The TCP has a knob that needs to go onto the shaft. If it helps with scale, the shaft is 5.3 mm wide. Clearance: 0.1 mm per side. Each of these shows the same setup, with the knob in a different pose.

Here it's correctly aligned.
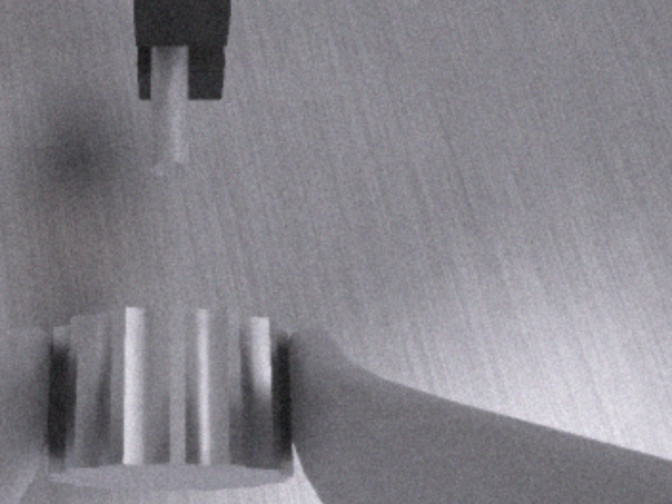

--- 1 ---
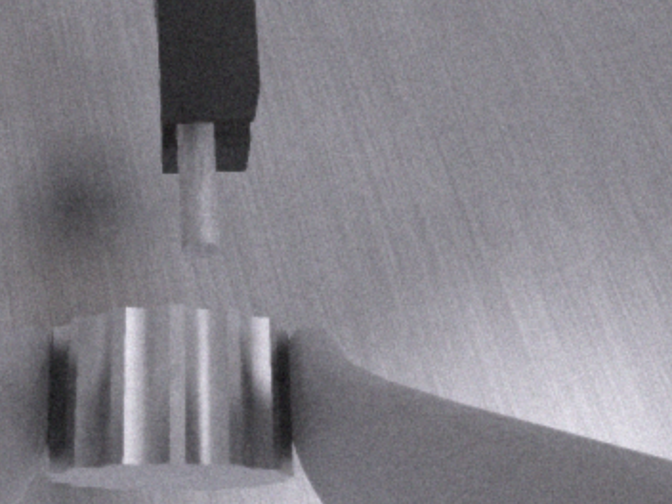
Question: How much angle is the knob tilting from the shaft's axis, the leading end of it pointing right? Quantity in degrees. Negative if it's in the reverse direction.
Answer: 2
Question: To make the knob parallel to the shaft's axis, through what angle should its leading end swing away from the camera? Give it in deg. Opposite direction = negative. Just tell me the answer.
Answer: 2
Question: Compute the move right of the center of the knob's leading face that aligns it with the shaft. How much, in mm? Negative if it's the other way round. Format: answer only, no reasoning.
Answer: 4.6
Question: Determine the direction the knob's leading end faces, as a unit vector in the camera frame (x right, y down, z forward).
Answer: [0.00, -0.94, 0.34]
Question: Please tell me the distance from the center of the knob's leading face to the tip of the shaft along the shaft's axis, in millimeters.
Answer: 12.4 mm

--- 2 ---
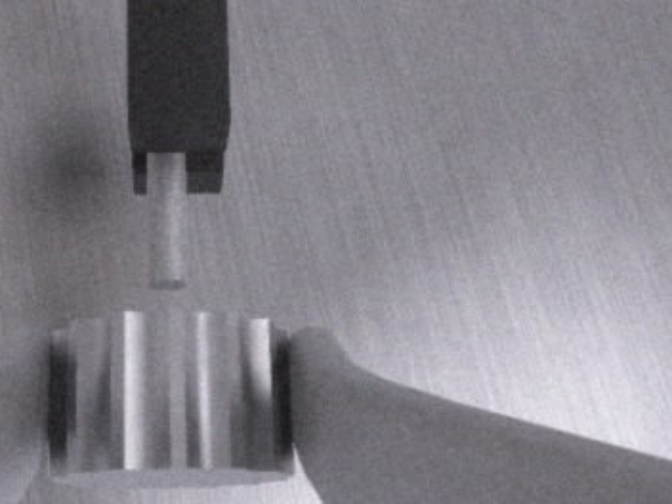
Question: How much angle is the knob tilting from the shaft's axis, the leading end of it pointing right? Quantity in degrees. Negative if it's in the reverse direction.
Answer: 0
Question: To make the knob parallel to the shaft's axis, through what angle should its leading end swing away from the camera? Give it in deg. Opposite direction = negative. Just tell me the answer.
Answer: 0
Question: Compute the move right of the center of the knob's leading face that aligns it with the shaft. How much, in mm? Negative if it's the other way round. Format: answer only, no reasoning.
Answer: 0.1
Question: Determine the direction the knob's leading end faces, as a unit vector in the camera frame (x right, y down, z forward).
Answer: [-0.01, -0.95, 0.31]
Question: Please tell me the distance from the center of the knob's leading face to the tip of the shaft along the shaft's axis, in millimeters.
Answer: 7.2 mm
